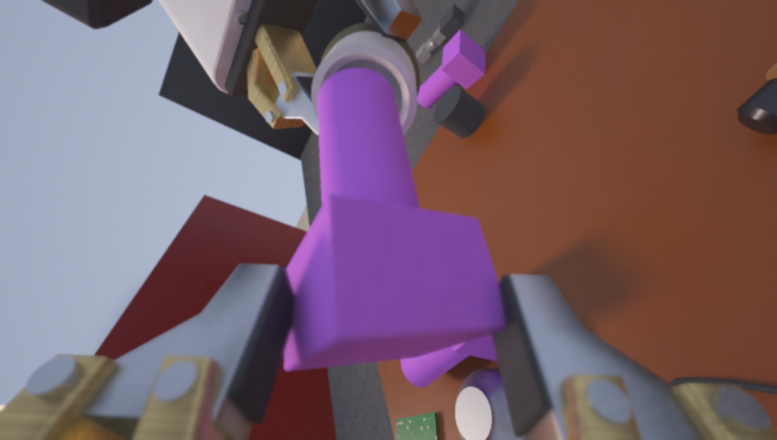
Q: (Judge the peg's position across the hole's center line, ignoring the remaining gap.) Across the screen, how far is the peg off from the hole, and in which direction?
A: 2.1 mm to the left

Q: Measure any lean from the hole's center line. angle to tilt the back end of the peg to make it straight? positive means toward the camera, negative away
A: +15.5°

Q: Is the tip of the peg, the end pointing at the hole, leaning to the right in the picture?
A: No

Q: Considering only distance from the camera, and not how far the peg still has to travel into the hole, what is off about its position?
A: It is too close to the camera
